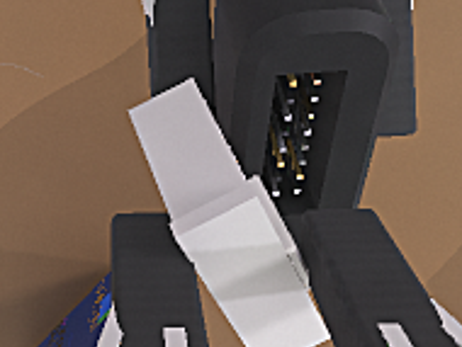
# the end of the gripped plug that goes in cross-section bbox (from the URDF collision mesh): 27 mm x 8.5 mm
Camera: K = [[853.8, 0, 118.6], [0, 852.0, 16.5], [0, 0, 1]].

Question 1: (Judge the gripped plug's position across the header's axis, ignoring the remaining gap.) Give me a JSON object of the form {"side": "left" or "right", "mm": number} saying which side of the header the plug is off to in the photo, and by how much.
{"side": "left", "mm": 13}
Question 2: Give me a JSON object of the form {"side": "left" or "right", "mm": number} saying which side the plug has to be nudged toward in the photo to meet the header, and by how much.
{"side": "right", "mm": 13}
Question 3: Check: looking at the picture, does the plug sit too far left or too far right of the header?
Too far left
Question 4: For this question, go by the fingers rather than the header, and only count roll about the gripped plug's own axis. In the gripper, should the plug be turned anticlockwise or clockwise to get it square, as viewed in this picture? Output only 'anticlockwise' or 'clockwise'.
clockwise
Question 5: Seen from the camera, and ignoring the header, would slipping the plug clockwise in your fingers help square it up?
Yes
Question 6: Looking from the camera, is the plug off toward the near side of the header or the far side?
Near side
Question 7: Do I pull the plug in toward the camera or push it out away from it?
Push it out away from the camera, 4 mm.
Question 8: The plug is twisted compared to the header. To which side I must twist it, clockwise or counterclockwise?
Clockwise
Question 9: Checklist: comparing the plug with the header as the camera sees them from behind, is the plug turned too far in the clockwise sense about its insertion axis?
No
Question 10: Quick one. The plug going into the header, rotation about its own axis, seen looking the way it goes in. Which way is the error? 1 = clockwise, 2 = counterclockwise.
2
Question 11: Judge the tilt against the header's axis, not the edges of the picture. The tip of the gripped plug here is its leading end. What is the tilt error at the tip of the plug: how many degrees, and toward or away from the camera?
3° away from the camera
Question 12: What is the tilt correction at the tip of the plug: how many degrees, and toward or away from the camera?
3° toward the camera
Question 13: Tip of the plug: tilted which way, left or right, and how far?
10° to the left
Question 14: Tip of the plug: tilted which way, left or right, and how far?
10° to the left
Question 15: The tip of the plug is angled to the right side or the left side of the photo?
It is angled to the left side.
